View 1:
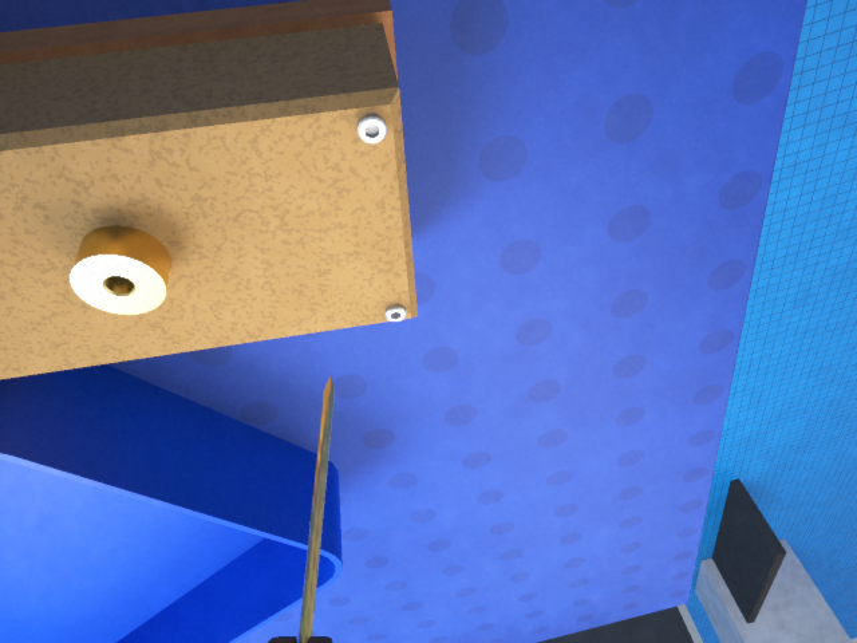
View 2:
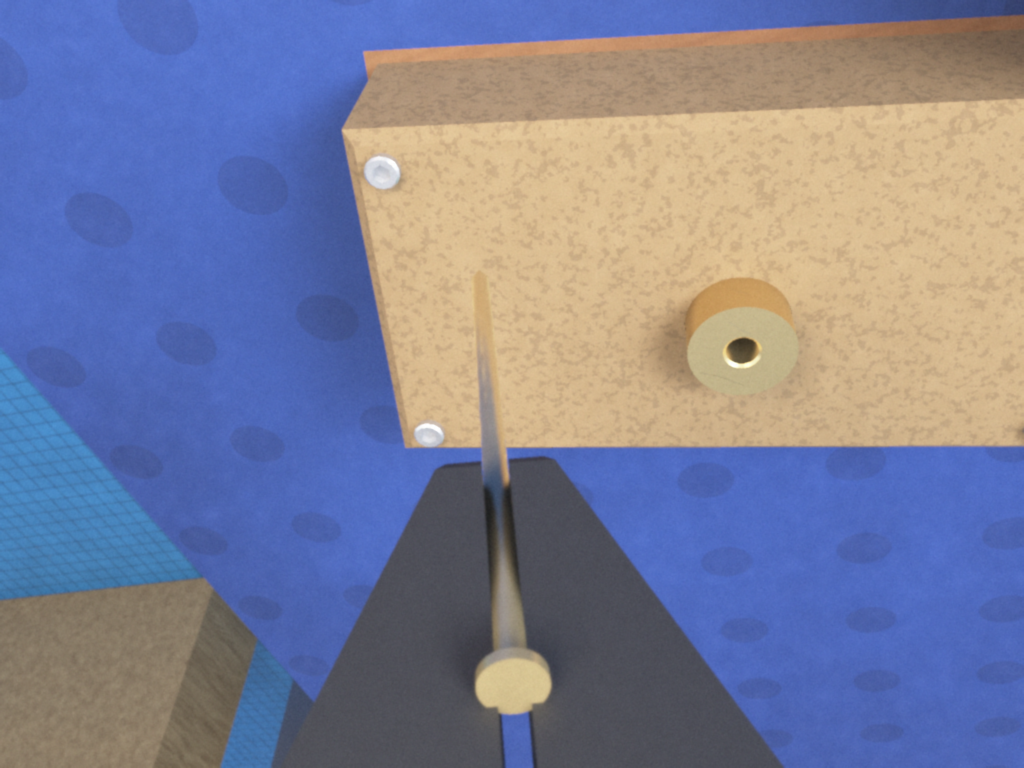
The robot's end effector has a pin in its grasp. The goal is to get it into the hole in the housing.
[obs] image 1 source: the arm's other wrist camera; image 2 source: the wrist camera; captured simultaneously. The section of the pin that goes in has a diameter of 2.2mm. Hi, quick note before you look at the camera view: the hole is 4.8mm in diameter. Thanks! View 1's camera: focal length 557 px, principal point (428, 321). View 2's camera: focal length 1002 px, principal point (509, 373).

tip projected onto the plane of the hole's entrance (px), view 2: (489, 225)

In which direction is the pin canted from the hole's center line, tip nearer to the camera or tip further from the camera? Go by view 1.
nearer

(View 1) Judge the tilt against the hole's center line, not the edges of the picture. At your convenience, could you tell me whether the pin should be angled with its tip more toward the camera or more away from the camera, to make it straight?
Away
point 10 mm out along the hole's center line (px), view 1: (108, 327)
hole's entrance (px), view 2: (742, 352)
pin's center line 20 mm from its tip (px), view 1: (321, 471)
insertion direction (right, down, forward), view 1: [-0.16, -0.76, 0.63]
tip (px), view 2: (479, 271)
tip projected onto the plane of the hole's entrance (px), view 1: (328, 332)

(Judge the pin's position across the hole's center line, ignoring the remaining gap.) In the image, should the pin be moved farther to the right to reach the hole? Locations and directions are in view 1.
No

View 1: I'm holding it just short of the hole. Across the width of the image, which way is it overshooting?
To the right.
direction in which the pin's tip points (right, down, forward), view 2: [-0.06, -0.47, 0.88]
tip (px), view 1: (330, 376)

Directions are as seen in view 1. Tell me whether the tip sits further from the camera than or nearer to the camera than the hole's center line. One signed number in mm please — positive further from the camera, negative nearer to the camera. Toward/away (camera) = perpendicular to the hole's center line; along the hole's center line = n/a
8.9

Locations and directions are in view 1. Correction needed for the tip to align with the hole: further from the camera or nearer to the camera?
nearer

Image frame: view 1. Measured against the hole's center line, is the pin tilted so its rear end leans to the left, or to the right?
left

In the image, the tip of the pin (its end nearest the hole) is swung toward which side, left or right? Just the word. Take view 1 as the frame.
right
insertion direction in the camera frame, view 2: [0.09, -0.61, 0.79]
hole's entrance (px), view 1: (119, 286)
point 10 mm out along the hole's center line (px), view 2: (749, 395)

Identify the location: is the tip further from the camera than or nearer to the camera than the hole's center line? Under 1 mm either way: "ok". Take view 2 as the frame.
nearer
